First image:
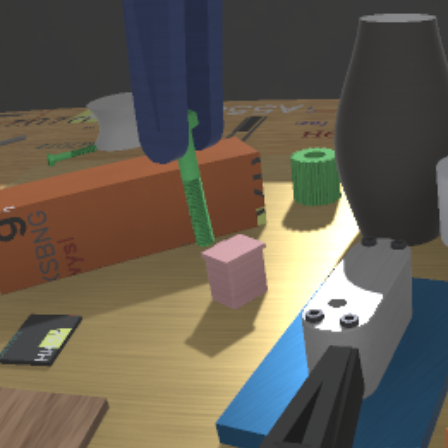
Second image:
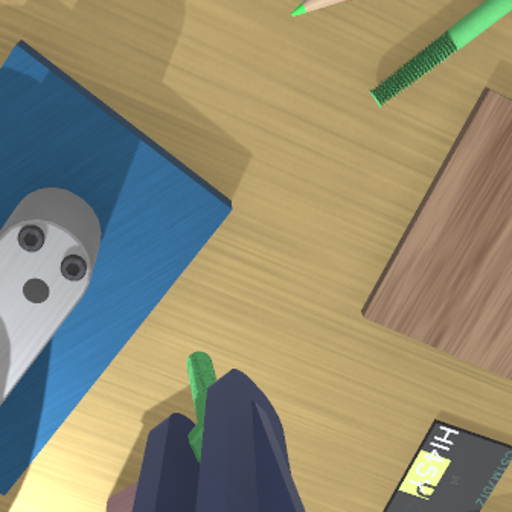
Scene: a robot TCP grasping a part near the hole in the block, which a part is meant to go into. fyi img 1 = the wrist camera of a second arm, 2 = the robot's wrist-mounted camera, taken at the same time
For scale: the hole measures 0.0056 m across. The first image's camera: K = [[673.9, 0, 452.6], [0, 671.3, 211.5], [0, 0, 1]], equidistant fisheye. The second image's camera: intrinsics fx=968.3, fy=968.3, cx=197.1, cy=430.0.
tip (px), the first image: (205, 242)
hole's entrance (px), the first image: (337, 302)
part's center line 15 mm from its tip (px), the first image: (194, 192)
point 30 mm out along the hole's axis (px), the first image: (330, 205)
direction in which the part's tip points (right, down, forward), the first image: [0.03, 0.88, 0.48]
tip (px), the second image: (199, 362)
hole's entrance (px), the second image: (36, 290)
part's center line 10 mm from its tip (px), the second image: (203, 382)
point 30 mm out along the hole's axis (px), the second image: (12, 350)
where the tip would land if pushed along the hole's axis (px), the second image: (198, 316)
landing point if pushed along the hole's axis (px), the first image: (218, 316)
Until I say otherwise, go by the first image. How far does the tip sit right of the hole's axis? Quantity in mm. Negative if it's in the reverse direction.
-34.3
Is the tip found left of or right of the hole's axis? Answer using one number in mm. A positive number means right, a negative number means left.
-34.3
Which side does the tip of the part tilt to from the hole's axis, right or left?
right
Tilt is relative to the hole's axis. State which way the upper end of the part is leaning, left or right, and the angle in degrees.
Left, 4 degrees
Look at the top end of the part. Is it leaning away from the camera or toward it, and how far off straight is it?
Toward the camera, 5 degrees
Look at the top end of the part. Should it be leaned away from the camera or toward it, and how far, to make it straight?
Away from the camera, 5 degrees
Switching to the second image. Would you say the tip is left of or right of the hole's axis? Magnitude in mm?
34.3 mm right
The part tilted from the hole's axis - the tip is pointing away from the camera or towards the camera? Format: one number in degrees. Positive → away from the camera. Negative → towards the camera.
5
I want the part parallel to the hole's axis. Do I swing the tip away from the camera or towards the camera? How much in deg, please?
5° towards
